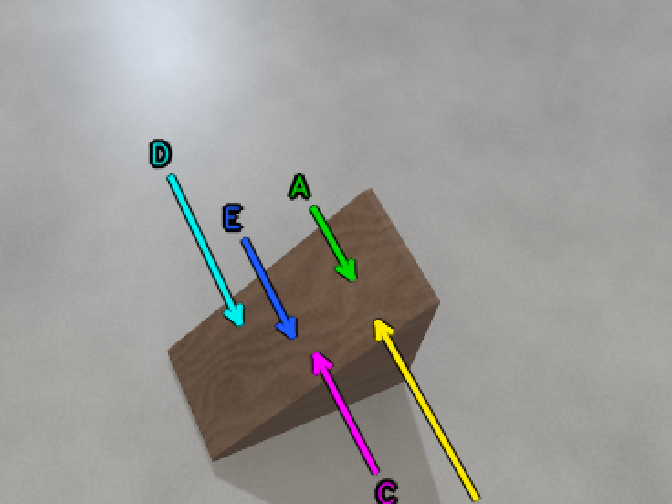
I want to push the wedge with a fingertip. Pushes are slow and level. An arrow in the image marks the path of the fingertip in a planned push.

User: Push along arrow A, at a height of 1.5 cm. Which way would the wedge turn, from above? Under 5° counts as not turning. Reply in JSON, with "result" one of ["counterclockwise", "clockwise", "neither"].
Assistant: {"result": "clockwise"}

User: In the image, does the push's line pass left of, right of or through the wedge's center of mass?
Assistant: Right of it

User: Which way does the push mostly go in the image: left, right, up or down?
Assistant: down

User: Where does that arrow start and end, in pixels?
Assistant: From [313, 208] to [352, 277]
